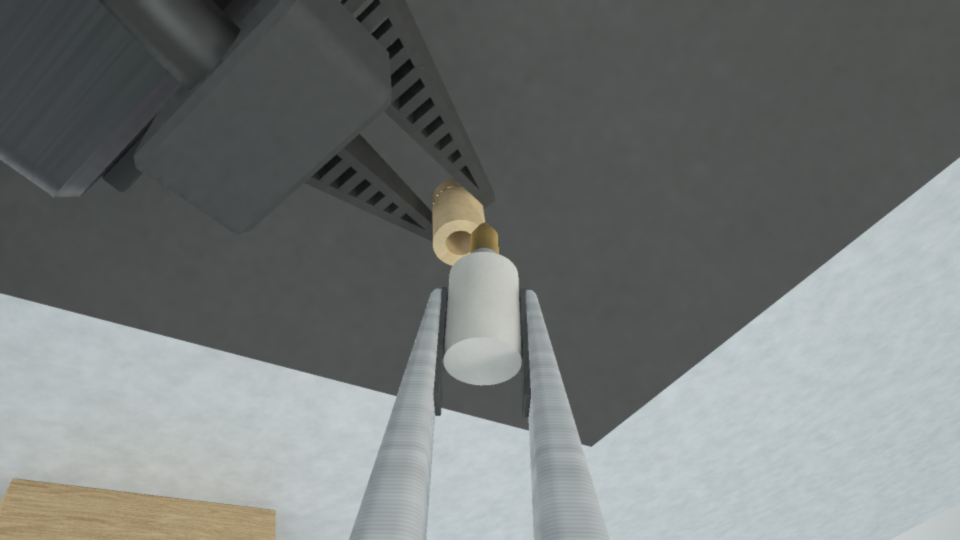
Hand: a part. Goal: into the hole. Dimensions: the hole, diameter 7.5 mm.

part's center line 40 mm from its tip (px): (482, 359)
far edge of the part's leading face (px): (485, 231)
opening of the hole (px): (460, 243)
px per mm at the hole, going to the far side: 3.3
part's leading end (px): (484, 227)
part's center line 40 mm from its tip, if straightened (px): (500, 336)
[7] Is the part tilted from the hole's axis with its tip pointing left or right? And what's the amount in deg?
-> right, 5°
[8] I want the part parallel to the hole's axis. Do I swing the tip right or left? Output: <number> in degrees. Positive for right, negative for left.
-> -5
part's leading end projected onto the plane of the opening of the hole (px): (482, 215)
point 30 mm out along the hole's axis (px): (466, 318)
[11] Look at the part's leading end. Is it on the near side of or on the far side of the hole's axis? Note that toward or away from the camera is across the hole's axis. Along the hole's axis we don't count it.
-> near side
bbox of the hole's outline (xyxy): [445, 231, 474, 255]
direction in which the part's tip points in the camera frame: [0.01, -0.70, 0.72]
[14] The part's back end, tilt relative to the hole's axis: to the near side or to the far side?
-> far side
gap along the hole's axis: 6 mm
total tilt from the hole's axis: 10°
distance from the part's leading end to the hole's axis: 10 mm
